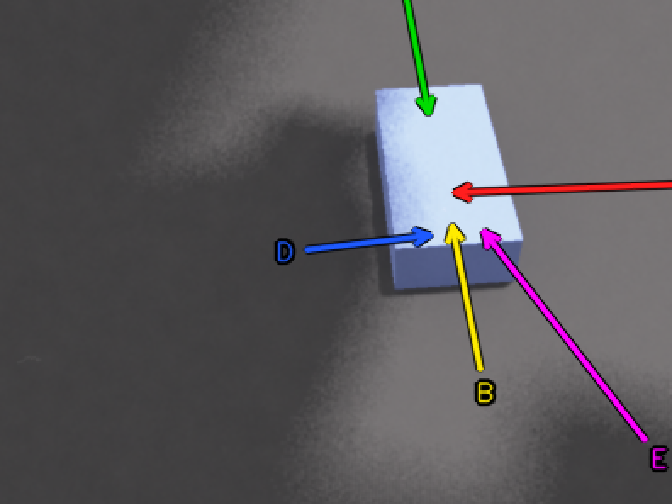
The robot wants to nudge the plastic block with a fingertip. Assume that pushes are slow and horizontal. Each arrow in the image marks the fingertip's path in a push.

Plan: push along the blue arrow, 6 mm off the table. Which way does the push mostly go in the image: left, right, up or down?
right

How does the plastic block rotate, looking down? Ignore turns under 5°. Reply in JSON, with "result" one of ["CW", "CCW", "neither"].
{"result": "CCW"}
